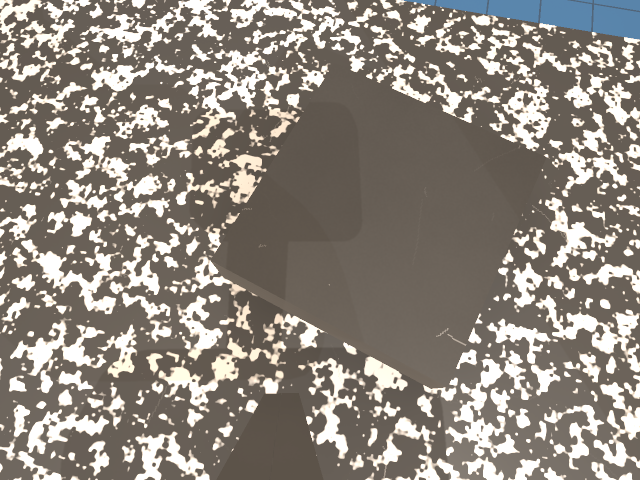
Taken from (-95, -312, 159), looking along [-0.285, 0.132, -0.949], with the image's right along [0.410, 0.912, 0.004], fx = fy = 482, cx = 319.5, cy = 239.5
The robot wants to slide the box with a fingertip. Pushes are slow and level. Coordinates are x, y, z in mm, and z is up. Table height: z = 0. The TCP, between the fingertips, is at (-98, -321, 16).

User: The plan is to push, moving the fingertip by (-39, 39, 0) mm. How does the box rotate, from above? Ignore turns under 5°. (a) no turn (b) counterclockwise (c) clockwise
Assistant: c
